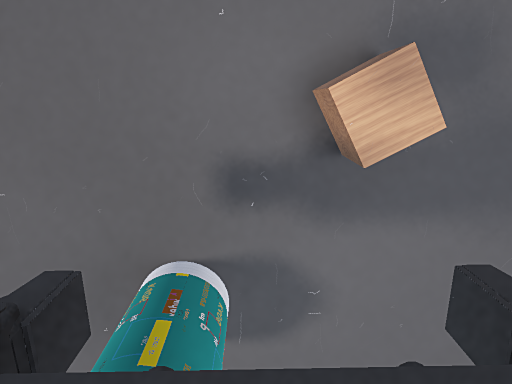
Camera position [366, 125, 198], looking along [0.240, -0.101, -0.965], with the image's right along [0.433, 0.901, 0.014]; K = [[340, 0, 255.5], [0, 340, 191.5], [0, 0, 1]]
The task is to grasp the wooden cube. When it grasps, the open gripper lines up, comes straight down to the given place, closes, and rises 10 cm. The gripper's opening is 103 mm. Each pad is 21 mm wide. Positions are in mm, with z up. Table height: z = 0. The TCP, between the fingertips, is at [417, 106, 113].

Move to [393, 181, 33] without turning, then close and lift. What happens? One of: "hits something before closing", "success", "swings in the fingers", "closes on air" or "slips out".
success

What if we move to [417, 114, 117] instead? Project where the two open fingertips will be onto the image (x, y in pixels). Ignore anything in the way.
[106, 299] and [484, 293]

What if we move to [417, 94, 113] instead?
[50, 319] and [408, 314]
